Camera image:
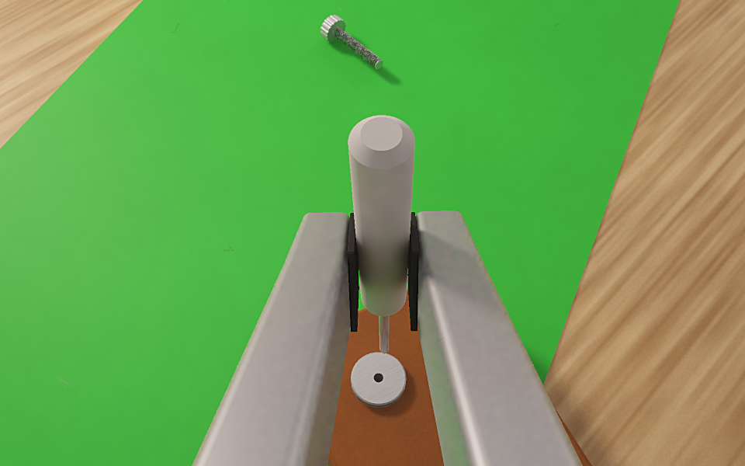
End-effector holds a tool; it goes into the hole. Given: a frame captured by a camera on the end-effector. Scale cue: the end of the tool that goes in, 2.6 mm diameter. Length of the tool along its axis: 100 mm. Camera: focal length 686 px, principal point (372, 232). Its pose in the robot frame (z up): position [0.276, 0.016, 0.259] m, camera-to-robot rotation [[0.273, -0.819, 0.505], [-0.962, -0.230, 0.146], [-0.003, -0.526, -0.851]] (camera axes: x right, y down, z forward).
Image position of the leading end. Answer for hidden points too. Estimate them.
(384, 353)
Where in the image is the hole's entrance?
(378, 377)
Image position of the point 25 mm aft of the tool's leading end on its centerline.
(384, 319)
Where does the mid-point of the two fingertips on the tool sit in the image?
(383, 250)
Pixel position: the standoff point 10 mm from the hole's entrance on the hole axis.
(378, 365)
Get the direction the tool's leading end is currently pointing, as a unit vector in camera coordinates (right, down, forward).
[0.02, 0.49, 0.87]
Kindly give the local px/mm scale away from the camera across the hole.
3.2
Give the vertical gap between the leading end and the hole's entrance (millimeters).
16.8
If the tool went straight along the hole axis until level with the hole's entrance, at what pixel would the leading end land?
(383, 374)
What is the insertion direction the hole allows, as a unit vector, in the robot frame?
[0.00, 0.00, -1.00]
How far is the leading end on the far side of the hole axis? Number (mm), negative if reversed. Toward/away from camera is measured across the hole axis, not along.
+1.1
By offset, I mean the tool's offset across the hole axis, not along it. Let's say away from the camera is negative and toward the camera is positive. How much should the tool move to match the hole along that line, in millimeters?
+1.1 mm
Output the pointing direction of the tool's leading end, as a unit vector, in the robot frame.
[0.04, -0.01, -1.00]
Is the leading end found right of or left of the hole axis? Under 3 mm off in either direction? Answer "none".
none
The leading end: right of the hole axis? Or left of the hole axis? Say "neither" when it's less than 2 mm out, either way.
neither
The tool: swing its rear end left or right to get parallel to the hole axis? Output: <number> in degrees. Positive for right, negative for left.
+1
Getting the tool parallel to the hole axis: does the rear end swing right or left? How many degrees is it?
1° right
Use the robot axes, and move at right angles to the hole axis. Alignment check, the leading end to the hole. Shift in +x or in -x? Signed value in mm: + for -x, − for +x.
+1.5
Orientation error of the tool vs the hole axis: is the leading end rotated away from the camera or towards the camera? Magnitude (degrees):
2° away
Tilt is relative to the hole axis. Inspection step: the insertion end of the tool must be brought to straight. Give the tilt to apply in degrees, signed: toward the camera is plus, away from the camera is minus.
2°
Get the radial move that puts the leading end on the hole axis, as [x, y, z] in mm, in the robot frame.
[-1.5, 1.3, 0.0]
